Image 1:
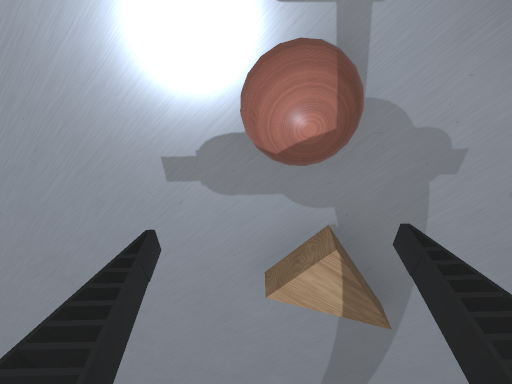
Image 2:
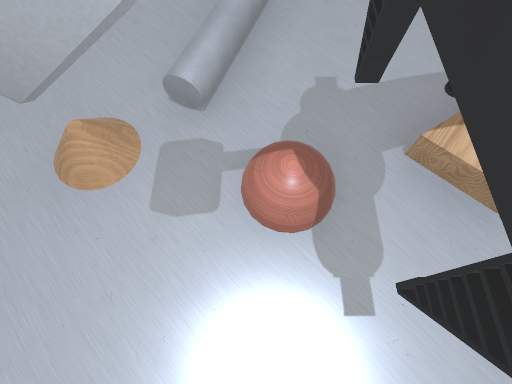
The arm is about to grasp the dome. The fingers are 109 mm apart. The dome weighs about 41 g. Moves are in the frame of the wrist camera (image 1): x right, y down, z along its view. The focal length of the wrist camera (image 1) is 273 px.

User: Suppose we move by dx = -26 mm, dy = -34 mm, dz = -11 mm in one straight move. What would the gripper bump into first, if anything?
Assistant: Nothing

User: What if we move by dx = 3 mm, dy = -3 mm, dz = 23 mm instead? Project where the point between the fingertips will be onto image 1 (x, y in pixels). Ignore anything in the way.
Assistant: (278, 224)

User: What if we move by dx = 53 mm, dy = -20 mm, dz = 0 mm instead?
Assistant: (392, 193)

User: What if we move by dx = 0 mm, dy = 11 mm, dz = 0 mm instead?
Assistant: (276, 260)

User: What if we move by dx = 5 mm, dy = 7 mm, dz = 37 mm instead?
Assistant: (281, 238)

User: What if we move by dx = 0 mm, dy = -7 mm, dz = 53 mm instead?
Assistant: (270, 212)

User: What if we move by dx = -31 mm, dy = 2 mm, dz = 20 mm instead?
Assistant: (215, 234)

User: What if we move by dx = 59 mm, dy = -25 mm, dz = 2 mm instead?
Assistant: (401, 183)

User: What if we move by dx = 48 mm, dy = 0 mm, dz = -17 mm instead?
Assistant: (402, 244)
